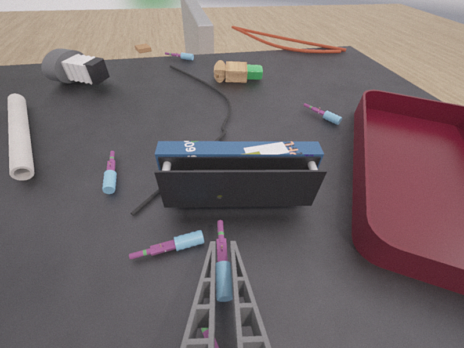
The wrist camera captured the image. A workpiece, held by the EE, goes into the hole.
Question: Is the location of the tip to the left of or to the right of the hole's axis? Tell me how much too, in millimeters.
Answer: 0.1 mm right
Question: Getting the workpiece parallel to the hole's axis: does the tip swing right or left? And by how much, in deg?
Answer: 3° right
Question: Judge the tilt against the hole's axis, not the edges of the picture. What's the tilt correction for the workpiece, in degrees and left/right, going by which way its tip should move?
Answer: 3° right
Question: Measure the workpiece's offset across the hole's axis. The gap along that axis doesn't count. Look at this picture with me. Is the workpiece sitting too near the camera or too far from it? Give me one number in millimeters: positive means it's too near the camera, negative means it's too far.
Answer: -3.7 mm
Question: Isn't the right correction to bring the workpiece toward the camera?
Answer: Yes
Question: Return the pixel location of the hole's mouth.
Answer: (219, 197)
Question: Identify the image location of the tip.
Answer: (220, 221)
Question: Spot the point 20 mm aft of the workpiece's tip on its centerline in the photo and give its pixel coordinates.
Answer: (221, 249)
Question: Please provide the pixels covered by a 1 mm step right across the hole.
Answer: 1.4
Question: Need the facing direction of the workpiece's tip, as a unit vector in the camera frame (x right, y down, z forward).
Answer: [-0.09, -0.73, 0.68]
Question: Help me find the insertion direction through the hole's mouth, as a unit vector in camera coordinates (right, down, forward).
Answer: [-0.04, -0.73, 0.69]
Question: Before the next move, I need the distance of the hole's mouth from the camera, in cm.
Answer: 17.3 cm
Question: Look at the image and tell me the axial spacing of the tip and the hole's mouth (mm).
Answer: 18.4
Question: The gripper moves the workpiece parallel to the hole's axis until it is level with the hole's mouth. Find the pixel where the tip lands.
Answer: (219, 200)
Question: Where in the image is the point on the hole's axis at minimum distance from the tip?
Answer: (220, 218)
